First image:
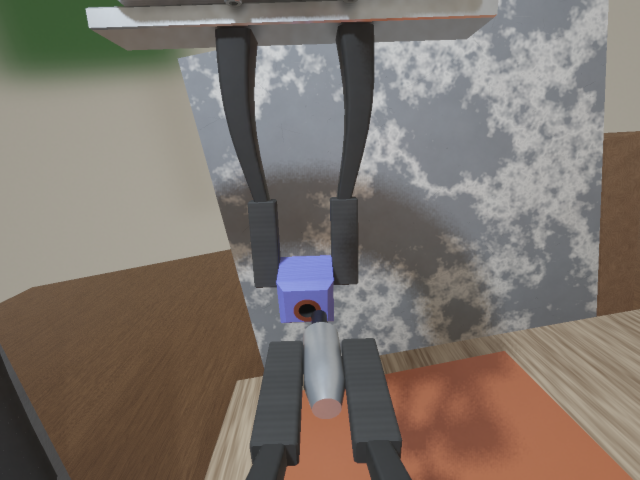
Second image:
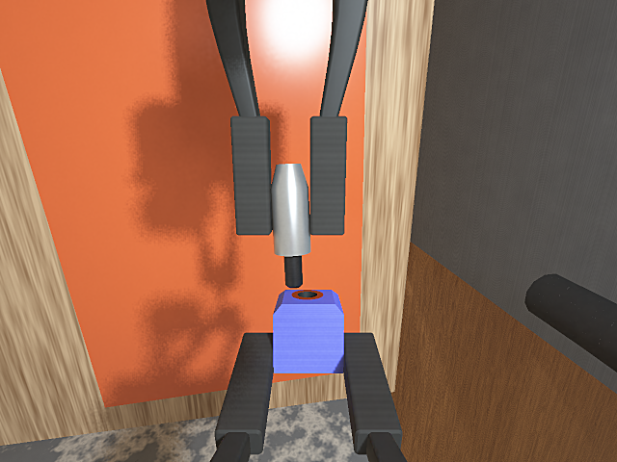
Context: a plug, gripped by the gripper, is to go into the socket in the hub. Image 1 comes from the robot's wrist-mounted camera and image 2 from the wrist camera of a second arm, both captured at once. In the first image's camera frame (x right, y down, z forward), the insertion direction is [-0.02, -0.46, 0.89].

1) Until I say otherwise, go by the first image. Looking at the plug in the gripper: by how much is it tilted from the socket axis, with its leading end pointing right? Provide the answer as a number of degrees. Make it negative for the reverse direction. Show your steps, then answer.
Leading end at [318, 314]
30 mm back along its center line: [324, 384]
If it were straight, that would be at [320, 388]
The difference has a component of 4.0 px right
At about 3.73 px/mm, that's 4.0 / 3.73 = 1.1 mm
Its back end leans asin(1.1 / 30) = 2° that way, so its leading end points left
Answer: -2
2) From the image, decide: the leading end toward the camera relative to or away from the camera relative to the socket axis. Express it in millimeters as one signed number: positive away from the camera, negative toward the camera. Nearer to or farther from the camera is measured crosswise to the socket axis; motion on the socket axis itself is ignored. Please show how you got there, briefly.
The first image: leading end at [318, 314], socket at [307, 310]
The second image: leading end at [294, 286], socket at [307, 294]
Let g be the gap along the axis, d the offset away from the first image's camera, and s the offset to the right in the first image
s ≈ 4.1 mm
In the first image it looks 1.4 mm out along the axis: 0.64 g + 0.77 d - 0.02 s = 1.4
In the second image it looks 2.5 mm out along the axis: 0.95 g + 0.31 d + 0.01 s = 2.5
Solving: g = 2.7 mm, d = -0.3 mm
Answer: -0.3
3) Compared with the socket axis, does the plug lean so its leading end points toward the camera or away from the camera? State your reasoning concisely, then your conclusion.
If it were straight, the plug would be seen about 40° from end-on
It's seen about 38° from end-on
Its back end leans 40 - 38 = 2° toward the camera, so its leading end points away from the camera
Answer: away
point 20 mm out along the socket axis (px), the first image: [306, 353]
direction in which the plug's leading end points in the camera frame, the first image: [-0.06, -0.42, 0.91]
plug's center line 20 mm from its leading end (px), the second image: [291, 222]
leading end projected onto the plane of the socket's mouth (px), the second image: [294, 294]
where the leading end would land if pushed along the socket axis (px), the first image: [318, 309]
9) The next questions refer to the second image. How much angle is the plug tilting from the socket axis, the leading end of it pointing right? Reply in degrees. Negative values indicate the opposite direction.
2
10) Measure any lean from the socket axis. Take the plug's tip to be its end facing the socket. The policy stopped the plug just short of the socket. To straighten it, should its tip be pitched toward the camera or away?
Its tip should be pitched toward the camera.
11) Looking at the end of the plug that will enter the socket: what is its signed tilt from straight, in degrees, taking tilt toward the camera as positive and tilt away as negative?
-3°
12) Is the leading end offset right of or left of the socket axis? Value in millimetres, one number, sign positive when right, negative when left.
-4.1
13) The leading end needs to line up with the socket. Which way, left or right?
right
